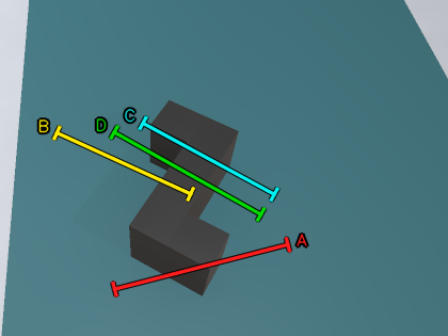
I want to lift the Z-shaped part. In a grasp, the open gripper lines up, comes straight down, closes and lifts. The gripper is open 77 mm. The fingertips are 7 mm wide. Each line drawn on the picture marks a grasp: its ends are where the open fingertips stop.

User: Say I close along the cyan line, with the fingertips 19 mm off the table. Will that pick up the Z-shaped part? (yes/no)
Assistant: yes
